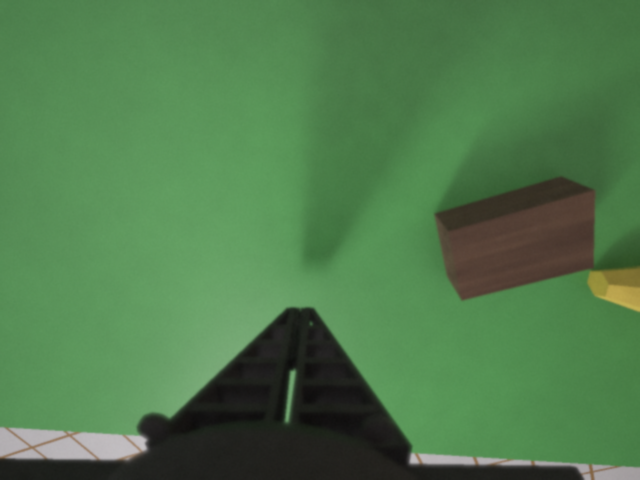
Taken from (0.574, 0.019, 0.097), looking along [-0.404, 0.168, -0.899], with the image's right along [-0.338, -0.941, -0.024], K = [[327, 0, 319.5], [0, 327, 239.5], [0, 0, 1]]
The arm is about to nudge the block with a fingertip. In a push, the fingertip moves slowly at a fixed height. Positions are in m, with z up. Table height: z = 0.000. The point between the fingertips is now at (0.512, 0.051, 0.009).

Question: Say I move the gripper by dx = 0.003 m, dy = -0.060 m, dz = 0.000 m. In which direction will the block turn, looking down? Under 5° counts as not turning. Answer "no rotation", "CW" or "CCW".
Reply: no rotation

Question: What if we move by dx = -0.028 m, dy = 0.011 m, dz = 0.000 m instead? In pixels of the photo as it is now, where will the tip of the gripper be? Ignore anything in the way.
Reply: (300, 376)
